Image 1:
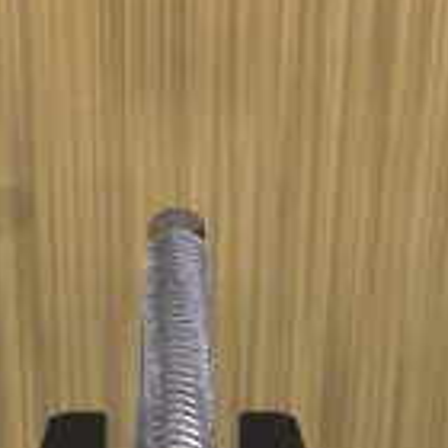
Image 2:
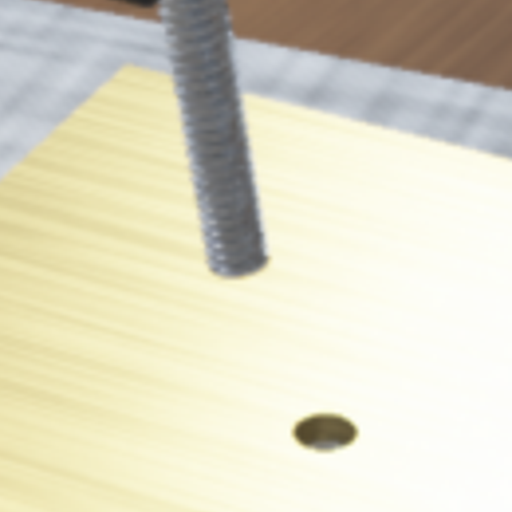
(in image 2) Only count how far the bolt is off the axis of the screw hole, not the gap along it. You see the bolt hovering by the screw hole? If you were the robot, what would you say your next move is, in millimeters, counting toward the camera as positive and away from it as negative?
+5.1 mm

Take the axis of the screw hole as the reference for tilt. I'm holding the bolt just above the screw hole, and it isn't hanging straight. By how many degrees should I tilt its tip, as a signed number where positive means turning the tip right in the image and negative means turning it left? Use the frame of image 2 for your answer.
-7°

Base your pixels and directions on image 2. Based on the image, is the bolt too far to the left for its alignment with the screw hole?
Yes

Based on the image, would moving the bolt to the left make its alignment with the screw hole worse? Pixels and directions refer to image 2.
Yes

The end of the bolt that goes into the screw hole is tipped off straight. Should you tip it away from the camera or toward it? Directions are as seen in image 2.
away

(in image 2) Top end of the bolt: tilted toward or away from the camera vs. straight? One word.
away
